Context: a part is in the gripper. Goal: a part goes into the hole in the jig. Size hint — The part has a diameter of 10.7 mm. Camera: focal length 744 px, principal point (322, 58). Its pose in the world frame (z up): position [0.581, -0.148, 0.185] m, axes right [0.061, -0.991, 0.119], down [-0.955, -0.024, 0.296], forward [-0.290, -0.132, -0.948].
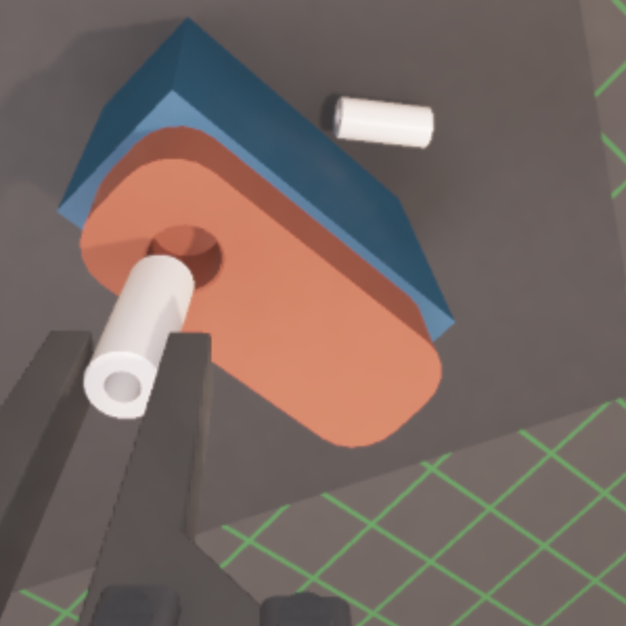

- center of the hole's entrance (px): (183, 260)
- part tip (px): (161, 283)
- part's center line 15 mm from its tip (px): (139, 343)
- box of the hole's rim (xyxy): [145, 227, 221, 293]
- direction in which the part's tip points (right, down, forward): [0.01, -0.28, 0.96]
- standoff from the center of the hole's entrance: 7.1 mm
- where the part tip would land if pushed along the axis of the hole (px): (164, 260)
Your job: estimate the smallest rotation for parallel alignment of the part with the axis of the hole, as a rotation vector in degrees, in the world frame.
[7, 0, 0]
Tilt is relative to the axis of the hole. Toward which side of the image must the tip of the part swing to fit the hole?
Left
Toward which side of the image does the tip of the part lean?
Right
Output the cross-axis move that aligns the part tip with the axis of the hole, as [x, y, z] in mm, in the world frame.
[-0.1, -3.3, 0.0]
